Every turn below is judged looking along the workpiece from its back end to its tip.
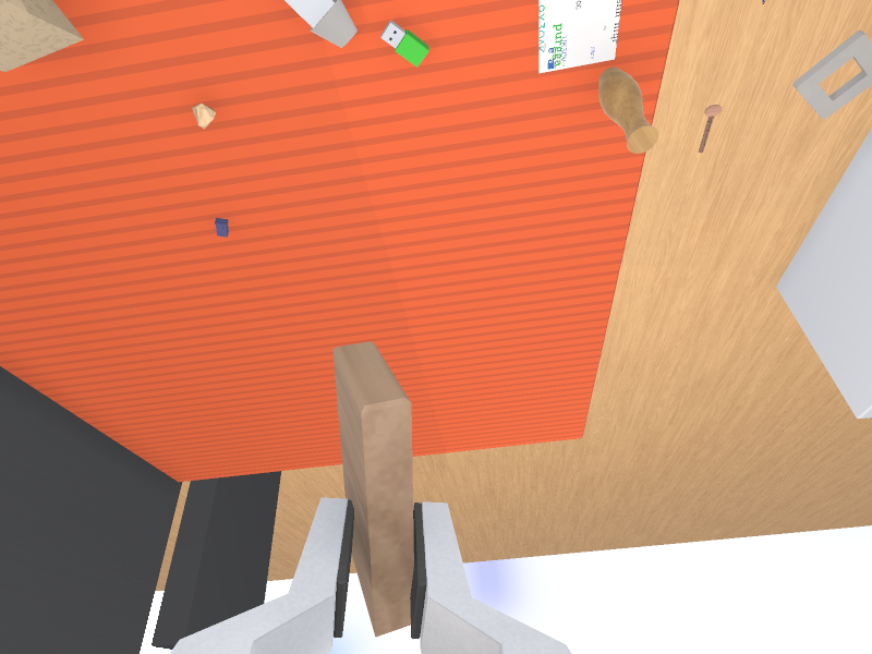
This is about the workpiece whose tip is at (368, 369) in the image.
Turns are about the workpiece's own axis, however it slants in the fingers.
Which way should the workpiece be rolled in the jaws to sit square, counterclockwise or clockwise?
counterclockwise
